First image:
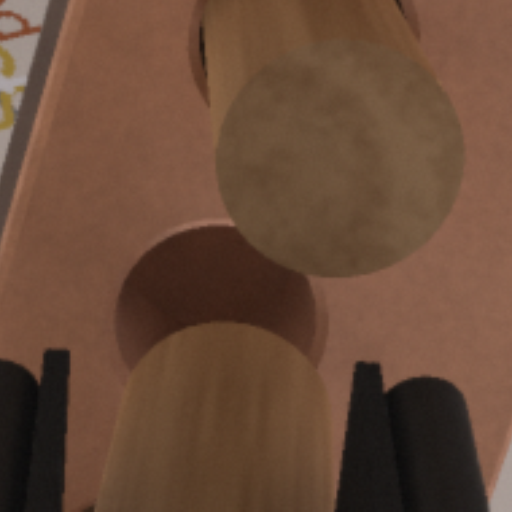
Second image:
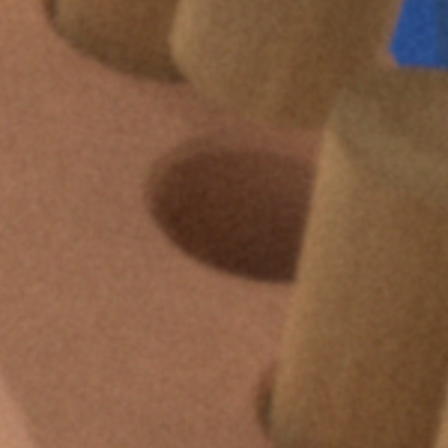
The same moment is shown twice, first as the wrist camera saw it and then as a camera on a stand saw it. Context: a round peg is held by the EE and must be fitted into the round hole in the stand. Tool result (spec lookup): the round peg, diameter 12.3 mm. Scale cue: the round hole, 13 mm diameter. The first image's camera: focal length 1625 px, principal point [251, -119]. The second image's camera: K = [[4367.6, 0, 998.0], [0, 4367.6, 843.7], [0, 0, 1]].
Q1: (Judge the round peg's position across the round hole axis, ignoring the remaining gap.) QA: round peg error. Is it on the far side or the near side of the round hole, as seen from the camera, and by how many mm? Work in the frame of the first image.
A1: Far side, 1 mm

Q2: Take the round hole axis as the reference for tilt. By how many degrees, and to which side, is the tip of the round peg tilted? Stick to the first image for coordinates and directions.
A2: 6° to the right

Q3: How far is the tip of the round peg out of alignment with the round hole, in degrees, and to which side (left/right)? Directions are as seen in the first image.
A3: 6 degrees, right

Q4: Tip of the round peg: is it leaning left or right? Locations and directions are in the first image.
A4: Right.
